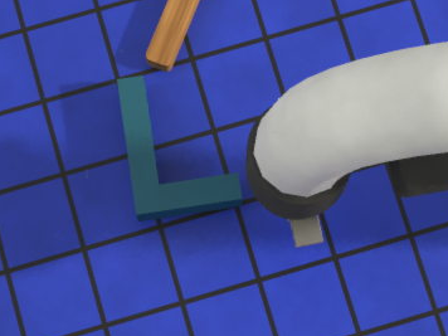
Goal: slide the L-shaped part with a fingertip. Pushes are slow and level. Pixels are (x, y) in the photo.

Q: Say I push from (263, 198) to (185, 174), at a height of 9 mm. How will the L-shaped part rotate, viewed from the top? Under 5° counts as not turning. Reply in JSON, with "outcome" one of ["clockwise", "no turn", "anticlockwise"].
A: {"outcome": "no turn"}
